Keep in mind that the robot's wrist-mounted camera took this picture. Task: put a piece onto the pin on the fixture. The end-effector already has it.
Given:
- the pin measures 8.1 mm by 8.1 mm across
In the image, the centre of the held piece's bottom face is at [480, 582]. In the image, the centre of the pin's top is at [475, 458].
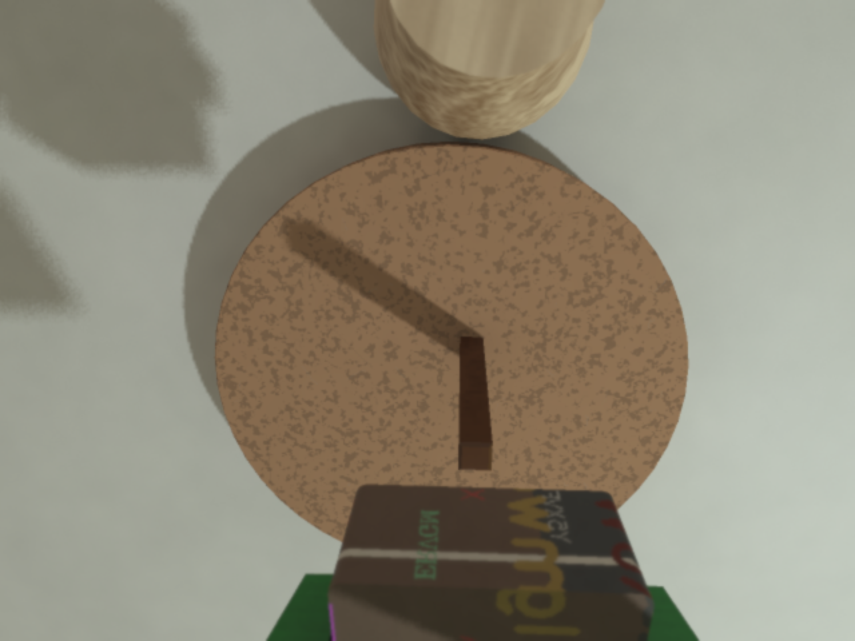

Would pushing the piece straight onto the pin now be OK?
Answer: Yes. It's lined up and straight, so push it straight on.
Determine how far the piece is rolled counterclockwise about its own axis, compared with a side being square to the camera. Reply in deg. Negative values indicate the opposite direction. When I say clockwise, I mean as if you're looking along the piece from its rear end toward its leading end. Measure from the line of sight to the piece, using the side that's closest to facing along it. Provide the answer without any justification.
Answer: -3.2
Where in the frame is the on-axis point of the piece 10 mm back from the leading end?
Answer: [482, 637]
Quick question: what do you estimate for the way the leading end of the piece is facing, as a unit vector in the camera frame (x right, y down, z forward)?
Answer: [0.04, -0.35, 0.94]
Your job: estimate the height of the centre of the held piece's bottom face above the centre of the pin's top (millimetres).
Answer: 35.8
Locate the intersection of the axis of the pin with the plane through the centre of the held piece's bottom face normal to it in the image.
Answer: [480, 586]
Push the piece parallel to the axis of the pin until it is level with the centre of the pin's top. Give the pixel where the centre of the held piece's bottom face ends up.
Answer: [475, 456]
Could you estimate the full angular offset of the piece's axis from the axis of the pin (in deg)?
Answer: 0.0
